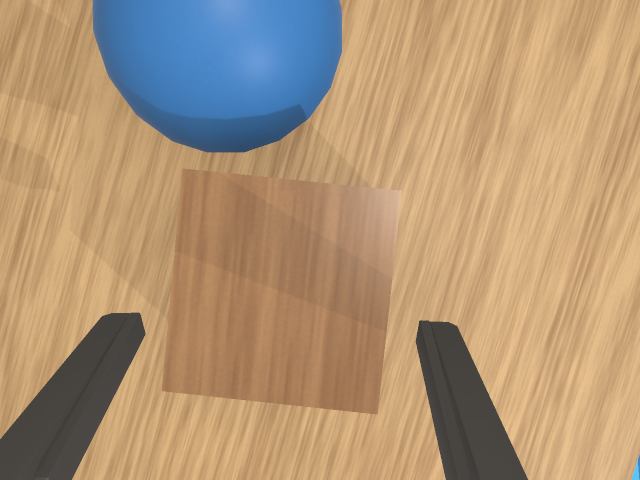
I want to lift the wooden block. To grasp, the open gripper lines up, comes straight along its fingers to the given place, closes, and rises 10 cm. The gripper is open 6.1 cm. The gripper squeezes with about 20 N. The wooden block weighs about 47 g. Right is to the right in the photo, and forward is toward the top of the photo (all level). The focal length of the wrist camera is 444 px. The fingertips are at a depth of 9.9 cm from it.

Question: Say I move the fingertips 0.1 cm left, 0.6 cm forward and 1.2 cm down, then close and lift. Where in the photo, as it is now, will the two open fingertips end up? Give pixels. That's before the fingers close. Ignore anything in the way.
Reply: (159, 289) and (403, 295)

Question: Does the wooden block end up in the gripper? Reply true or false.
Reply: true
